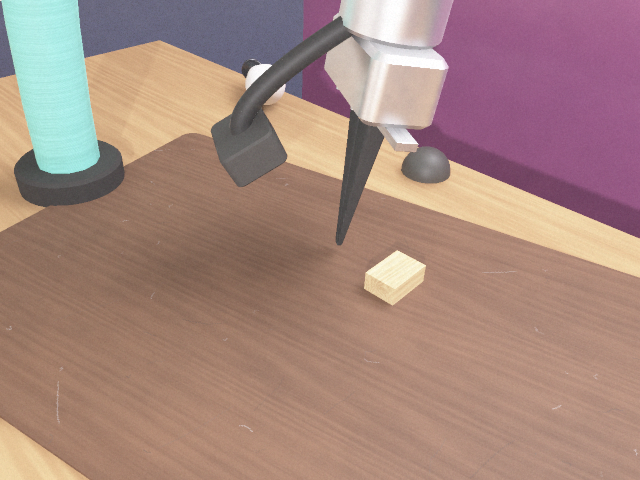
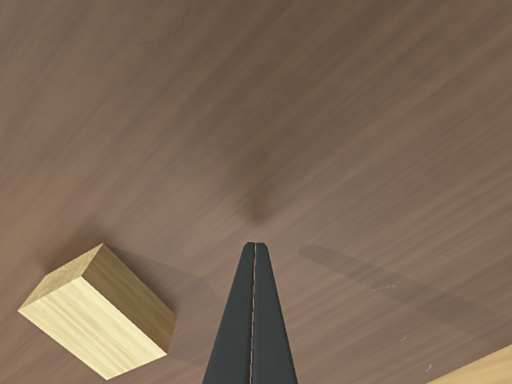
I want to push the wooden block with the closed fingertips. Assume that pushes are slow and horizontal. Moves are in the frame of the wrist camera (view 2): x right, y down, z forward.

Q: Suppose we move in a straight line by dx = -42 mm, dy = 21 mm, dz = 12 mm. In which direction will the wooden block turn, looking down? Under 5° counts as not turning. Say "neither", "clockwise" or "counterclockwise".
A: neither

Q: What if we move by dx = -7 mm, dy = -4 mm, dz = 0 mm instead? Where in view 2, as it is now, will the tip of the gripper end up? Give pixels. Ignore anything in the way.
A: (231, 231)
